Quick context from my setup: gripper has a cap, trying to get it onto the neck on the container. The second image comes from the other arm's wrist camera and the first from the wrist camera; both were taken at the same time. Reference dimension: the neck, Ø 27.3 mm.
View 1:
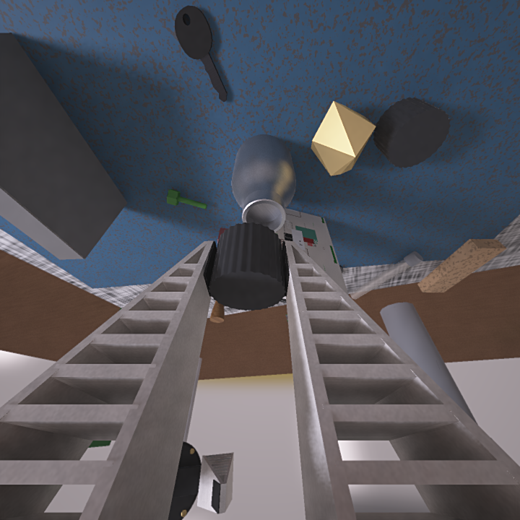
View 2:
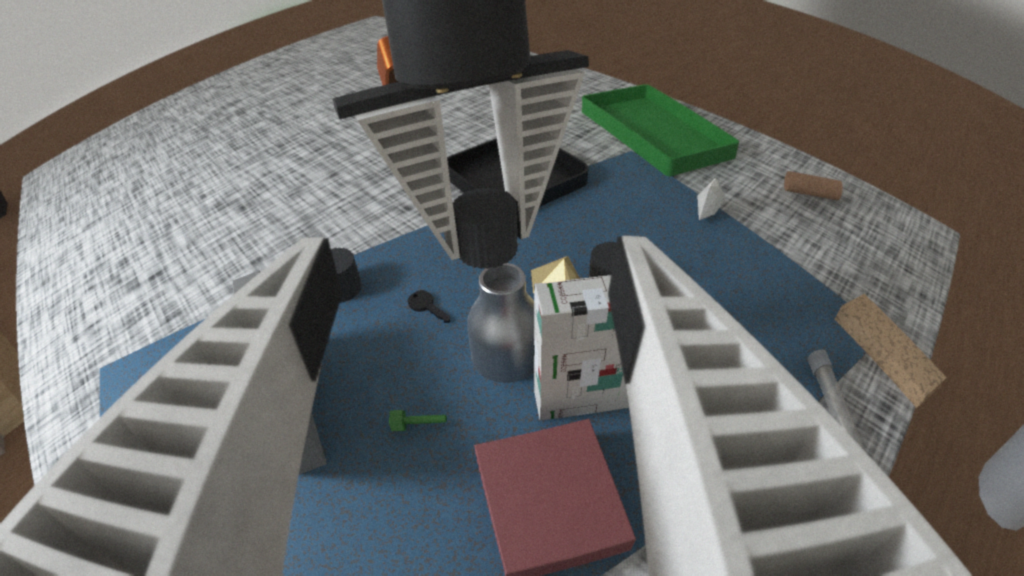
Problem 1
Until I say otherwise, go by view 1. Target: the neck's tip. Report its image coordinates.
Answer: (264, 219)
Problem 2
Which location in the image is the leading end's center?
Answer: (250, 247)
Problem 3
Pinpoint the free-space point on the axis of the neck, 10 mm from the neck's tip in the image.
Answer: (264, 229)
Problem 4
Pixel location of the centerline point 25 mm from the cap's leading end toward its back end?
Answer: (247, 286)
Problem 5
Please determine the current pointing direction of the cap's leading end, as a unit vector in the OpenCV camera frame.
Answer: [0.00, -0.77, 0.64]
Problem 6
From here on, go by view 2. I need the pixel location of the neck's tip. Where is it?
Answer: (502, 277)
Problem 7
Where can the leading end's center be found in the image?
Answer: (487, 248)
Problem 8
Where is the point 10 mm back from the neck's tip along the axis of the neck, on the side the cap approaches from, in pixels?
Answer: (501, 264)
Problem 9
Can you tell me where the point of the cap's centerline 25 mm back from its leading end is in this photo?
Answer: (483, 211)
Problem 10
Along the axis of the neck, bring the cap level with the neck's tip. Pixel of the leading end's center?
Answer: (489, 281)
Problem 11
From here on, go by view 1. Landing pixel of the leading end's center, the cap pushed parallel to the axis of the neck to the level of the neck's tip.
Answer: (251, 218)
